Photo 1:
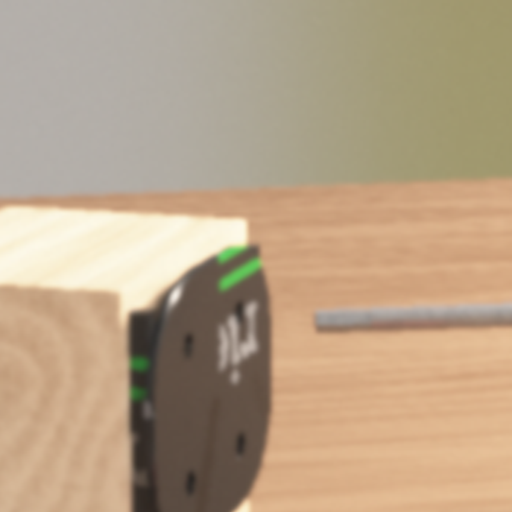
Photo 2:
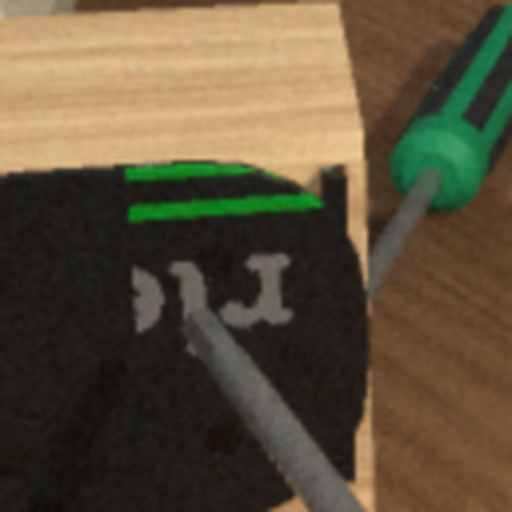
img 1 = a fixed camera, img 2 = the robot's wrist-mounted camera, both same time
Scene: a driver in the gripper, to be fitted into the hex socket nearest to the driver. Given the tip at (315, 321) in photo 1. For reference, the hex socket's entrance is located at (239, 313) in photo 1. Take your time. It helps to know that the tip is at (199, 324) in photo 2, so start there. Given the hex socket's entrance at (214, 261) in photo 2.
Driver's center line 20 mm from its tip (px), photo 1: (428, 318)
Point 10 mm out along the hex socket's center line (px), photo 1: (292, 316)
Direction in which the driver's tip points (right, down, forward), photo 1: [-1.00, 0.03, -0.06]
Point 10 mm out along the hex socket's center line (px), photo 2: (215, 300)
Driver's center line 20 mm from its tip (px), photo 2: (255, 400)
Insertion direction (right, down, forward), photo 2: [-0.25, -0.34, 0.91]
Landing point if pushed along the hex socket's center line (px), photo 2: (197, 264)
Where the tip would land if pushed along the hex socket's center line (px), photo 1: (235, 316)

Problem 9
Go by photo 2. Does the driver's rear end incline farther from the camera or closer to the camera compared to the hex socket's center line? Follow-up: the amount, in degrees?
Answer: 2° closer

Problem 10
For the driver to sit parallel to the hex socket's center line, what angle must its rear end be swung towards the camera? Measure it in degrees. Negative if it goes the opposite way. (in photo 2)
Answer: -2

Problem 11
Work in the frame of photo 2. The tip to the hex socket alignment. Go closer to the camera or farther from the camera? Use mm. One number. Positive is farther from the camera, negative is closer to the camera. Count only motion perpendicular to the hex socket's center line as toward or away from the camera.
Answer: -0.3

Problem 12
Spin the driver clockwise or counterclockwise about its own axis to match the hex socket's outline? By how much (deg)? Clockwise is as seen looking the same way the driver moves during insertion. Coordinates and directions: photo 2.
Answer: Hard to tell from this view: somewhere between 9° clockwise and 19° counterclockwise. A closer look or another angle would help.

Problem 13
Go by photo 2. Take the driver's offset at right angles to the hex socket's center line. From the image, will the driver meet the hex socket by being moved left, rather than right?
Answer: No

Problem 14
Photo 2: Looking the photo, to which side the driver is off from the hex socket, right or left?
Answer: Left

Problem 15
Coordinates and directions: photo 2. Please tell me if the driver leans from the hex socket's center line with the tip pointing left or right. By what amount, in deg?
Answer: 16° left

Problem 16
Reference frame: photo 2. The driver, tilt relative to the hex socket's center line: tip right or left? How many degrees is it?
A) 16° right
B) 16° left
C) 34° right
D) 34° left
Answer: B
